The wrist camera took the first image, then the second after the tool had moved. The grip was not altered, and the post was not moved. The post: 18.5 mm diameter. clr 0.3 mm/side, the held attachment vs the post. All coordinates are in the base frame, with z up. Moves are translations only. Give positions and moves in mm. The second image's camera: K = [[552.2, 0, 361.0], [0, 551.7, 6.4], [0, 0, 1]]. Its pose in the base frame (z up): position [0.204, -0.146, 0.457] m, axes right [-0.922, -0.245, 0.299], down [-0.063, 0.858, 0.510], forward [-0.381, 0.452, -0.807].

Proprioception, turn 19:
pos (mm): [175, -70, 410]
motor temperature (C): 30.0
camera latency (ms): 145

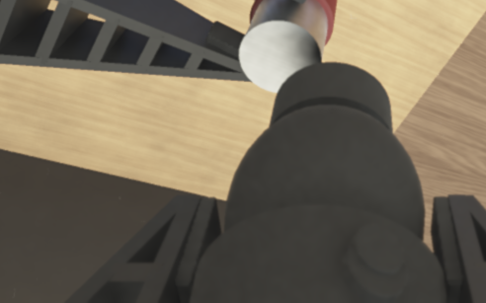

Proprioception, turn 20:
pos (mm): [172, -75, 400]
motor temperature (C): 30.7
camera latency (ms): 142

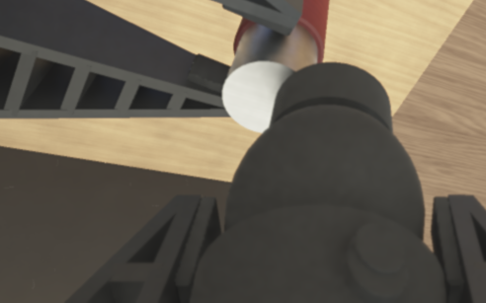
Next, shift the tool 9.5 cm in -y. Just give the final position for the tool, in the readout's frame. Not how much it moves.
[172, -170, 400]
